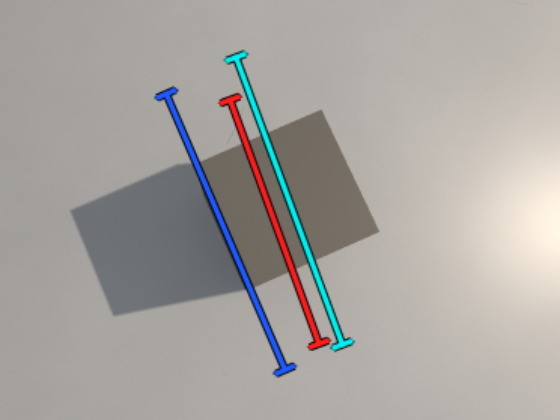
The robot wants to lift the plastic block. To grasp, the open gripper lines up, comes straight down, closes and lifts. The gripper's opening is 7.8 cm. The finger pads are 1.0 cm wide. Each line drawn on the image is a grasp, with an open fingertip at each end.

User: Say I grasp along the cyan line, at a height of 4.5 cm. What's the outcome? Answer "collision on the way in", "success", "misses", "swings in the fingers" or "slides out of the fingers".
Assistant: success
